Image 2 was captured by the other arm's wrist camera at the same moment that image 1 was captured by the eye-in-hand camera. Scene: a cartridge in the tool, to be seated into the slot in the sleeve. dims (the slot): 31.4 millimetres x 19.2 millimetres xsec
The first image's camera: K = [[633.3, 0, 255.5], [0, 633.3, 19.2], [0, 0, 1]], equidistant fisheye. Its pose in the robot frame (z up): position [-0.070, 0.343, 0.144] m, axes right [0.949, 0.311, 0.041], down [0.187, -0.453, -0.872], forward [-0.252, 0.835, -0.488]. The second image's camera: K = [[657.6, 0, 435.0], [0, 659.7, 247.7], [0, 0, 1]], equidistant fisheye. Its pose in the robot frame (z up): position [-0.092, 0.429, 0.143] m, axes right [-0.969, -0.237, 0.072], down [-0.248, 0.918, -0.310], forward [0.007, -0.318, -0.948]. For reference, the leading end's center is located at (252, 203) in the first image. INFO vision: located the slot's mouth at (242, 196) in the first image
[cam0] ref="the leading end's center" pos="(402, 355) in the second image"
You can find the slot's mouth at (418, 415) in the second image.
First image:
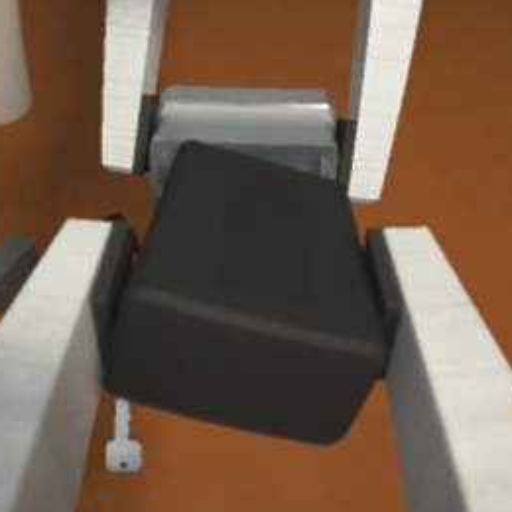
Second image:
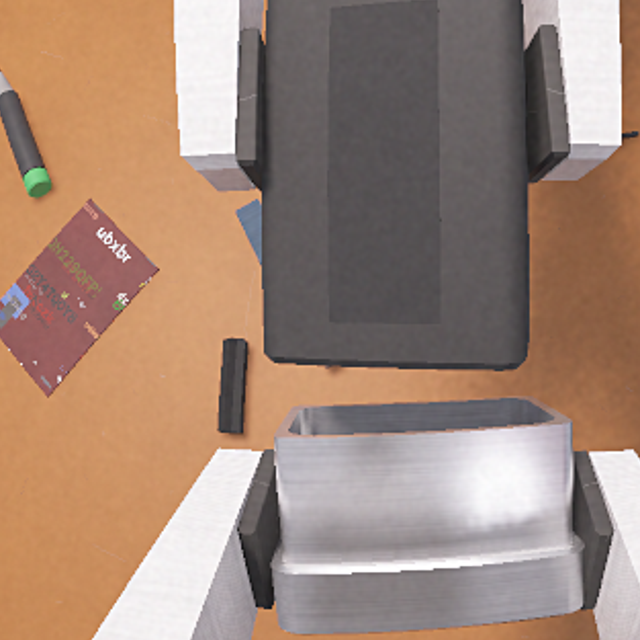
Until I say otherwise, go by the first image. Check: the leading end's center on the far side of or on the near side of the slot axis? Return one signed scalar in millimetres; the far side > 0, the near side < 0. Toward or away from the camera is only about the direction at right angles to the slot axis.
-3.4
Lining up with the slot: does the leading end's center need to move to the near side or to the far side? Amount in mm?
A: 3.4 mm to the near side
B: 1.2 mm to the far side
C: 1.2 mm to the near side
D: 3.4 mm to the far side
D
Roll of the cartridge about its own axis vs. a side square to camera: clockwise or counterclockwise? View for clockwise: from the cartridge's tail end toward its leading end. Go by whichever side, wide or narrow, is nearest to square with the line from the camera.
clockwise
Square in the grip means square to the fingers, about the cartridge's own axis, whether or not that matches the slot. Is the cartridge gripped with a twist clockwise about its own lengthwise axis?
yes
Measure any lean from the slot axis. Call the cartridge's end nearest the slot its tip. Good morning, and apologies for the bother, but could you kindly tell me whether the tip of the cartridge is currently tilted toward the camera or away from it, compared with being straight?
Away
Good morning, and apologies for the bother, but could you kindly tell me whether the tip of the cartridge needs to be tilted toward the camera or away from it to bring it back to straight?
Toward
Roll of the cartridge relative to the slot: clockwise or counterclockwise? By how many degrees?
15° clockwise
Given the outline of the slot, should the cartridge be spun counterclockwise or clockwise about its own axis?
counterclockwise
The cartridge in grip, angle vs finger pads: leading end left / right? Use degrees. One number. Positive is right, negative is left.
+2
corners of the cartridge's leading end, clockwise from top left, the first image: (186, 140), (345, 185), (315, 260), (163, 218)
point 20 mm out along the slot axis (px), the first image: (238, 260)
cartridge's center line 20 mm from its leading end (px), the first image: (248, 265)
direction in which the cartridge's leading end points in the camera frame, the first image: [0.03, -0.18, 0.98]
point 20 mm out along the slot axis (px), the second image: (413, 256)
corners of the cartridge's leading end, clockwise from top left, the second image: (267, 363), (314, 342), (522, 346), (517, 371)
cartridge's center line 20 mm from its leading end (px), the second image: (400, 187)
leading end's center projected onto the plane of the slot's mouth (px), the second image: (404, 421)
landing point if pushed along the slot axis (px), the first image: (253, 180)
